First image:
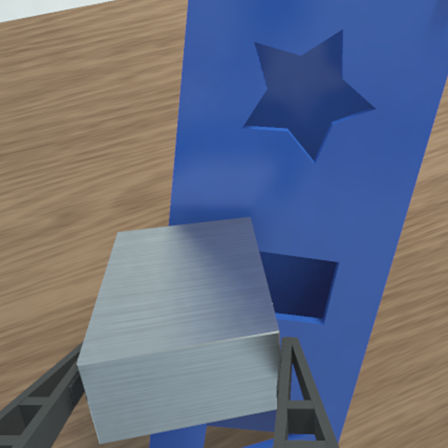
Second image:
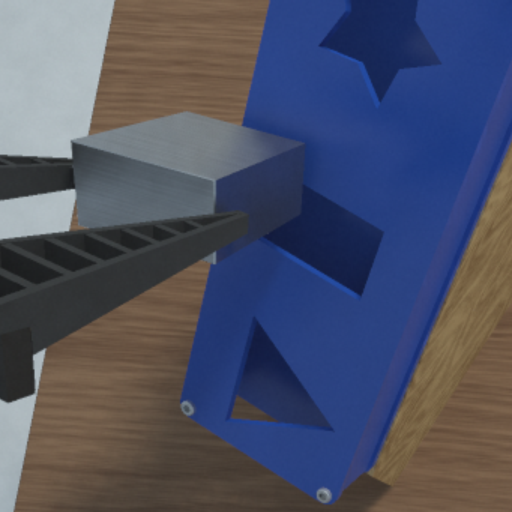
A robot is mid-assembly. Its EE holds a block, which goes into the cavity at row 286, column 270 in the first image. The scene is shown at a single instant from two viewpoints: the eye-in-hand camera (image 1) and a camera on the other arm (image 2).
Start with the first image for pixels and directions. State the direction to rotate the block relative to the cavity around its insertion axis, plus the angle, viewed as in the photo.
clockwise, 11.6°
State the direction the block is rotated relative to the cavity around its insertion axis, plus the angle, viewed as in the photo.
counterclockwise, 11.6°
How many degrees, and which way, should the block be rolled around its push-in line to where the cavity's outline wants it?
11.6° clockwise.
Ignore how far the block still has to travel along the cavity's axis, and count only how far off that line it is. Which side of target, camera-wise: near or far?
Near.
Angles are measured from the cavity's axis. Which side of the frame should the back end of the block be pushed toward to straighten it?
Left
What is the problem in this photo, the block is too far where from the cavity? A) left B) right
A
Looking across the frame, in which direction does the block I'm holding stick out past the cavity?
To the left.
